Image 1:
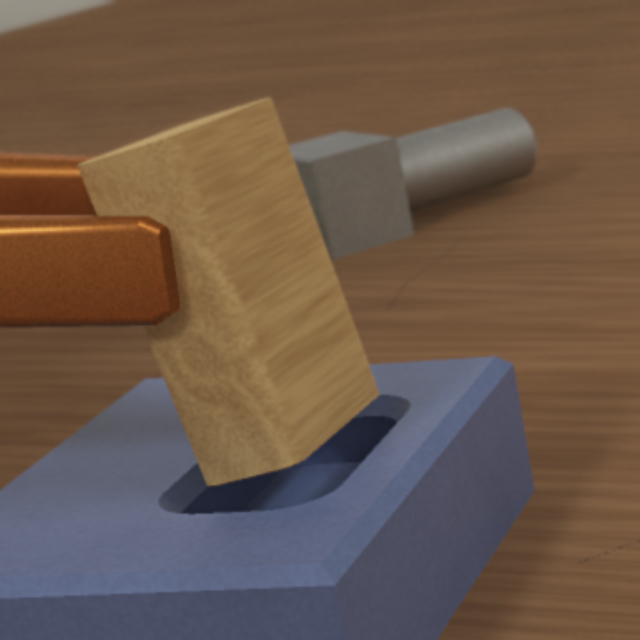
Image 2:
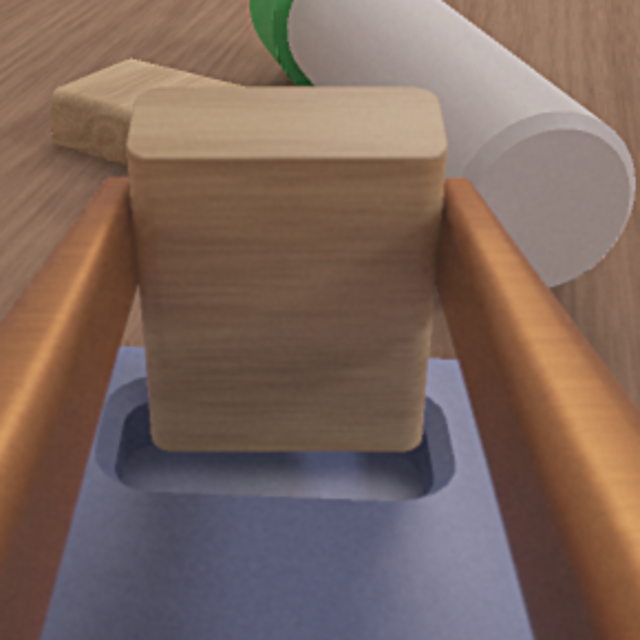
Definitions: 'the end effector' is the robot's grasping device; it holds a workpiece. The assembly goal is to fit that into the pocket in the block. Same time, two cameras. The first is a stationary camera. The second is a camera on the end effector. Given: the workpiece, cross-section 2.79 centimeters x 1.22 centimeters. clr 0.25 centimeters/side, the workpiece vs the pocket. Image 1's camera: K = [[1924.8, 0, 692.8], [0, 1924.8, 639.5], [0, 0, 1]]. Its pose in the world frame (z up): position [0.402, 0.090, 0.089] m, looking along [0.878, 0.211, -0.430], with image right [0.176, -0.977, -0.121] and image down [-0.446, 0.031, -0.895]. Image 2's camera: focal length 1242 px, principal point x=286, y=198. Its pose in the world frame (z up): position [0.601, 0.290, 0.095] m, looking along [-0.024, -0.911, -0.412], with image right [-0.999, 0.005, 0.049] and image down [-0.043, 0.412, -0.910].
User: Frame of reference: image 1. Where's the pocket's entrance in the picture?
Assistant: x=290, y=450
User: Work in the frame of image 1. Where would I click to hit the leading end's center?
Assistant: x=297, y=438
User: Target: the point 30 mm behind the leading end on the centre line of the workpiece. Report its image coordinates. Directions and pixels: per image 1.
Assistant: x=198, y=180
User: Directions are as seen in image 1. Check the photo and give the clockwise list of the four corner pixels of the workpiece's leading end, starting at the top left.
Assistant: x=200, y=490, x=295, y=413, x=385, y=390, x=299, y=465
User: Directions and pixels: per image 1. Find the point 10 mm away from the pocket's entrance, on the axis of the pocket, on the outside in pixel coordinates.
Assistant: x=271, y=367
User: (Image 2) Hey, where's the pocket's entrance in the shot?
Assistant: x=276, y=432
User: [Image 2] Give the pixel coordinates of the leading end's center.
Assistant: x=286, y=409
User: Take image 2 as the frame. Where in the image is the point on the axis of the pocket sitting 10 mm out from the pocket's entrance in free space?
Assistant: x=280, y=351
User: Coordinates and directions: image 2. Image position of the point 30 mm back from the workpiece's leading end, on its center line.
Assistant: x=286, y=173
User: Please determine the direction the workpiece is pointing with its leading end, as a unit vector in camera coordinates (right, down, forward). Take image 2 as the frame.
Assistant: [0.00, 0.82, 0.57]
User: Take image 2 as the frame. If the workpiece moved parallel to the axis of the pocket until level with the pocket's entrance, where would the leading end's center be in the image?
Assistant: x=286, y=424
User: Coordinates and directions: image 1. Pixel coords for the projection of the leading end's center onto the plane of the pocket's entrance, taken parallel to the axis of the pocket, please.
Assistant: x=300, y=453
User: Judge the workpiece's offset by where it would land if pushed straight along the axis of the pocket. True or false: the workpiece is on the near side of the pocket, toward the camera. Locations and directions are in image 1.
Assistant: True
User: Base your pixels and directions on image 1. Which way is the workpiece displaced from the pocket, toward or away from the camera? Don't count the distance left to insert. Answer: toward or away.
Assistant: toward
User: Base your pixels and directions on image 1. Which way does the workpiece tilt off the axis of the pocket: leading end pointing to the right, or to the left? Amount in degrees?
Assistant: Right, 8°
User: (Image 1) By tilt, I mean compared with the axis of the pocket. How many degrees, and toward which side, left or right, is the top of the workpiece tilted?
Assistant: 8 degrees, left
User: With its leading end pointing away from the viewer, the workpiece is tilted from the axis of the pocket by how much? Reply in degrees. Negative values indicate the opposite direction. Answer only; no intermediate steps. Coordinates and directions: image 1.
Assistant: -7
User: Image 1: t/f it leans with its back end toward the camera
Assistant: false
